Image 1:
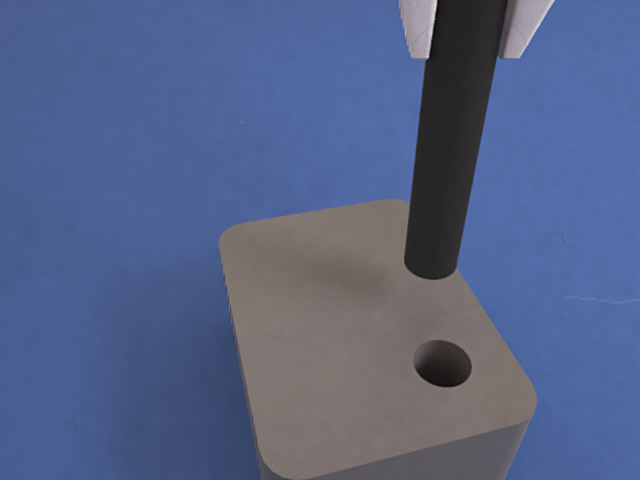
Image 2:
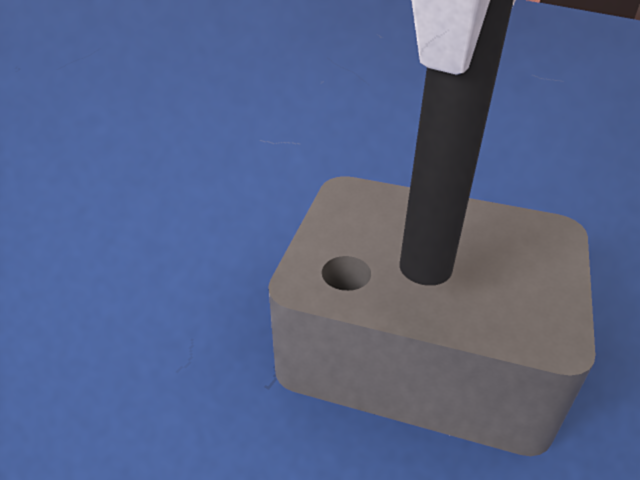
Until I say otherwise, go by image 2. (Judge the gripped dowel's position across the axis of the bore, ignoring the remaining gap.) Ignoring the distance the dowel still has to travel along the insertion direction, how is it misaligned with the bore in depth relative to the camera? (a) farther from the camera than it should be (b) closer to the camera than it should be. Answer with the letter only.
b
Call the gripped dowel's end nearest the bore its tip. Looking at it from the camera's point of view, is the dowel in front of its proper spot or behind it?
front
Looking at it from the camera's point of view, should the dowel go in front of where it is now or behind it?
behind
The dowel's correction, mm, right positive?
-16.7 mm
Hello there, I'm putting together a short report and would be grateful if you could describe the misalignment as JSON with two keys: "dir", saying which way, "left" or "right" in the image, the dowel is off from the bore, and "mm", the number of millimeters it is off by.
{"dir": "right", "mm": 16.7}
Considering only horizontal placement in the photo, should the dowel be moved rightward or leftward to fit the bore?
It should be moved leftward.
